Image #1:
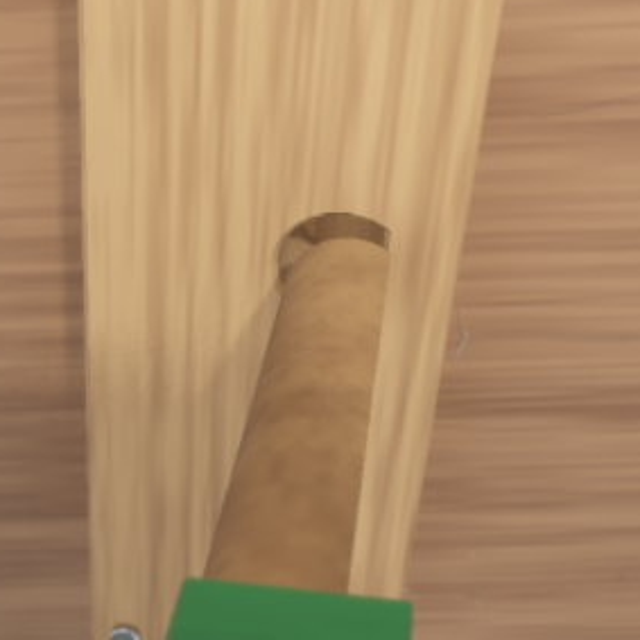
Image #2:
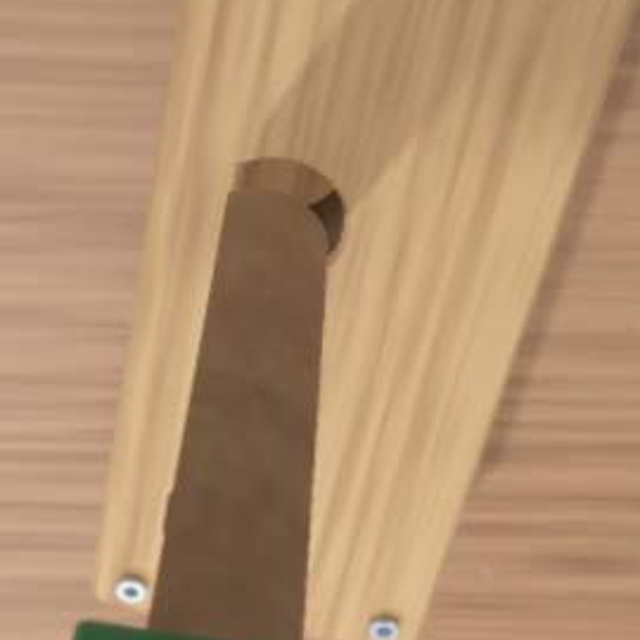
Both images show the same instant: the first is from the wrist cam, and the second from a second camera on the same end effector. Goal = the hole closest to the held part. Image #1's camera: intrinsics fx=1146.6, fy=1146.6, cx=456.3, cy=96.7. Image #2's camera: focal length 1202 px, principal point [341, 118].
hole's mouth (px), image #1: [341, 271]
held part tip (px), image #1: [348, 293]
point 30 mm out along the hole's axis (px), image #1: [308, 456]
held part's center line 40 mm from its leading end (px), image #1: [302, 549]
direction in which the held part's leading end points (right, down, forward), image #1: [0.01, -0.39, 0.92]
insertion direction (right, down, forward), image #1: [0.02, -0.47, 0.88]
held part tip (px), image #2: [258, 243]
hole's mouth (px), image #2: [274, 221]
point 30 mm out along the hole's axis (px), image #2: [251, 404]
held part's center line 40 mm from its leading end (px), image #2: [214, 558]
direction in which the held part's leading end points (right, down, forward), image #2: [0.03, -0.54, 0.84]
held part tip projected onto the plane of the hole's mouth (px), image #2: [262, 221]
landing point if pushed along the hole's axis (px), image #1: [352, 270]

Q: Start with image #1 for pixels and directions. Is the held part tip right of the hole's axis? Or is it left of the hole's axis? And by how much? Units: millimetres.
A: right, 1.3 mm

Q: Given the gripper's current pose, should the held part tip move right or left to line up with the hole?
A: left

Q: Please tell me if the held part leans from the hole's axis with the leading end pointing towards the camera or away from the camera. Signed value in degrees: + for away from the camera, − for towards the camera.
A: +5

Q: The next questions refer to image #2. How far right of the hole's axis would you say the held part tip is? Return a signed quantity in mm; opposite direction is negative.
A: -1.4

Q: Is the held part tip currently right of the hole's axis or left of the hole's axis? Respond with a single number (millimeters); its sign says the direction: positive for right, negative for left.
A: -1.4
